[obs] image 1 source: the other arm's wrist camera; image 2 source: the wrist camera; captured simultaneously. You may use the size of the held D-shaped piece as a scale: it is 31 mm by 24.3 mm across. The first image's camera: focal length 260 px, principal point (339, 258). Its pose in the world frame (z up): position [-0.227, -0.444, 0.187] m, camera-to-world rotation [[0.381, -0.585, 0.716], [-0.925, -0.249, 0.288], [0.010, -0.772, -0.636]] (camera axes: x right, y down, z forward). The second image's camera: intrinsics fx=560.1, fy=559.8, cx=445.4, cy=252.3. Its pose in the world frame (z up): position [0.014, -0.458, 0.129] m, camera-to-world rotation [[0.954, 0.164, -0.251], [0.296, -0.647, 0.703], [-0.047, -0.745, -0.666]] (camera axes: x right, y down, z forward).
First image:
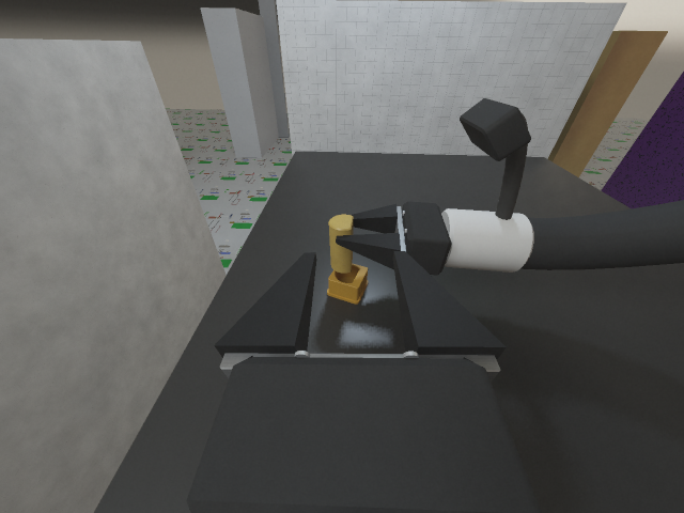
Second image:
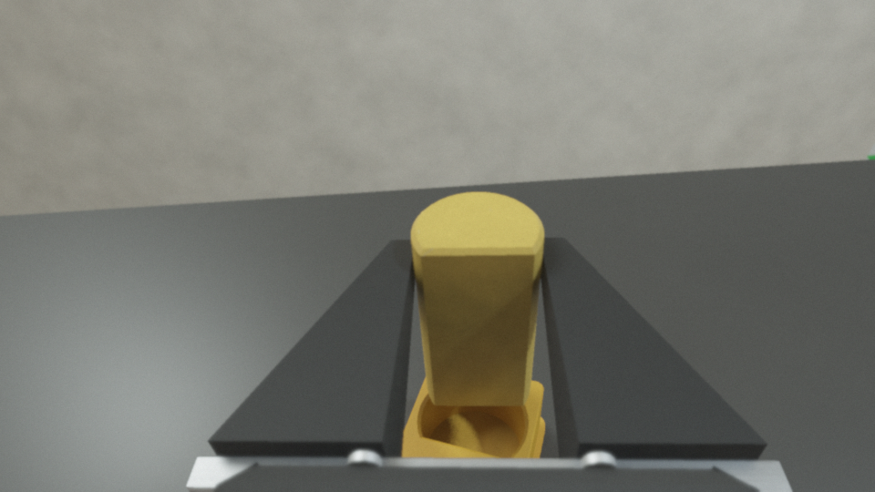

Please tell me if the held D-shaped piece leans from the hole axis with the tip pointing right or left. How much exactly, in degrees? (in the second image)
0°
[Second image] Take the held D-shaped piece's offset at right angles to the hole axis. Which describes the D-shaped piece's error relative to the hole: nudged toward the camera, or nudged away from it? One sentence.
It's nudged away from the camera.
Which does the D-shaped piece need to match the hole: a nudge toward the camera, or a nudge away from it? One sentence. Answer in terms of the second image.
It needs a nudge toward the camera.
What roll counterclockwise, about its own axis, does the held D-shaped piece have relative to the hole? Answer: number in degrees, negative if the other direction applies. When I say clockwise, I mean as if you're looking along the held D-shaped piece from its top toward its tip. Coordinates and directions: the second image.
15
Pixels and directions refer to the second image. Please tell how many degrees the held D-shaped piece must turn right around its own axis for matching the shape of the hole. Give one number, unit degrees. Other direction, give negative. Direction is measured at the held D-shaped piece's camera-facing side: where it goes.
-15
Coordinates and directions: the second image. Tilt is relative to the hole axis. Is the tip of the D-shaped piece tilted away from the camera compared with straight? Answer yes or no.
no
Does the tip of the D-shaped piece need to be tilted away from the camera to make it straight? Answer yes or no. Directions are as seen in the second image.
yes
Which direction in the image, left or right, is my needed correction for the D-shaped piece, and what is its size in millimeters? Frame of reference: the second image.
Left, 2.0 mm
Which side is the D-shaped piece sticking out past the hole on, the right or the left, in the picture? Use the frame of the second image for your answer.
right
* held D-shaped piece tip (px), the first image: (344, 265)
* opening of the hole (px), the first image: (348, 273)
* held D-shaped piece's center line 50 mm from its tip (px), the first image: (343, 228)
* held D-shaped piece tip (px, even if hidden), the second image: (478, 383)
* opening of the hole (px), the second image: (472, 419)
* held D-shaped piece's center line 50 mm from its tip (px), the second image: (477, 256)
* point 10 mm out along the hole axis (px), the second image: (472, 400)
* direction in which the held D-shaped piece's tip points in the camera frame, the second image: [0.04, 0.76, 0.64]
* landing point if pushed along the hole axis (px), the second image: (478, 402)
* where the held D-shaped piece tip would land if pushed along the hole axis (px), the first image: (344, 271)
